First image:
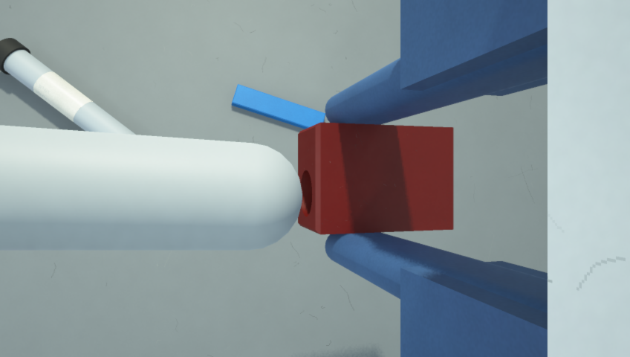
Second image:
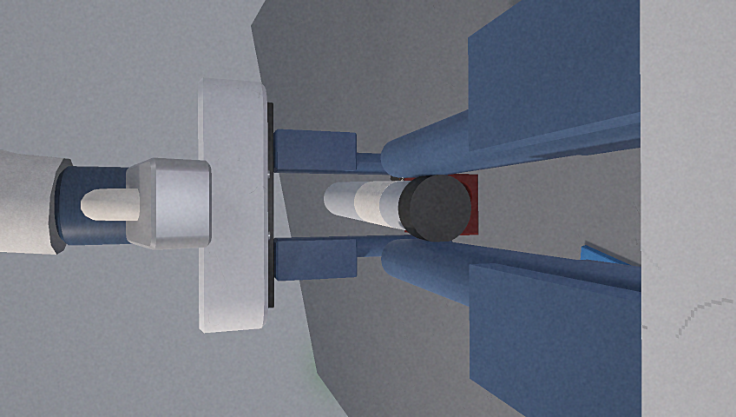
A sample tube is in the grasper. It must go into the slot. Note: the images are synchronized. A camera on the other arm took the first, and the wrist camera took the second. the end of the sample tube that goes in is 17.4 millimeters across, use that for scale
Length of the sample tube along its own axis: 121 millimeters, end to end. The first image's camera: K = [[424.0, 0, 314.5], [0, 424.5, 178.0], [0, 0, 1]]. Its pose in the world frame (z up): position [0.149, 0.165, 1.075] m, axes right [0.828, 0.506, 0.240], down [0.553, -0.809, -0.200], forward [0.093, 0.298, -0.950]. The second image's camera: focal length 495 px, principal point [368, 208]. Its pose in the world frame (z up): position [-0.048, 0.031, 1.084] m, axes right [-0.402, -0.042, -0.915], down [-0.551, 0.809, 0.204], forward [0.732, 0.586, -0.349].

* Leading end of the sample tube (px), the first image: [299, 198]
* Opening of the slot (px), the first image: [305, 193]
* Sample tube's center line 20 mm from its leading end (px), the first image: [174, 193]
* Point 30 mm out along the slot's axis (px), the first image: [226, 194]
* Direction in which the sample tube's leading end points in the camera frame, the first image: [0.96, 0.05, 0.28]
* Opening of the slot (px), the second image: [459, 195]
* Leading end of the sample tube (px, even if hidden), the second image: [336, 198]
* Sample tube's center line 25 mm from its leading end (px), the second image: [349, 199]
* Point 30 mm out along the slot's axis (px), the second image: [485, 194]
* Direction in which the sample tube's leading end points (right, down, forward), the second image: [-0.33, -0.05, 0.94]
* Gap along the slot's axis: 24.4 mm
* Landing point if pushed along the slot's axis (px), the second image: [325, 199]
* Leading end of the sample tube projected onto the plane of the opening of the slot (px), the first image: [428, 196]
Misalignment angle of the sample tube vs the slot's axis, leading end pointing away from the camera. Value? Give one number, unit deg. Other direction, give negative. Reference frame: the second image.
0.2
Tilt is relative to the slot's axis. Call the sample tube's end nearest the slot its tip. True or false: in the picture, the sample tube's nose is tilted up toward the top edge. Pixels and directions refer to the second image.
True
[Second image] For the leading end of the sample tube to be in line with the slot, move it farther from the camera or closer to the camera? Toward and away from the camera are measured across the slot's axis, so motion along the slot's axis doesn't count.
Farther
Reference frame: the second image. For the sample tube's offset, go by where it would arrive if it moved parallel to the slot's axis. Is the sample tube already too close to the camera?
Yes
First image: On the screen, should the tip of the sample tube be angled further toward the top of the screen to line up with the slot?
Yes
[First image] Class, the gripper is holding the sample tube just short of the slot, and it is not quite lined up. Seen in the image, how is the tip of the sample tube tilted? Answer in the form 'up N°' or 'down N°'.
down 2.7°
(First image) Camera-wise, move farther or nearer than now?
Farther
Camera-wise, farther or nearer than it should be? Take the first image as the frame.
Nearer
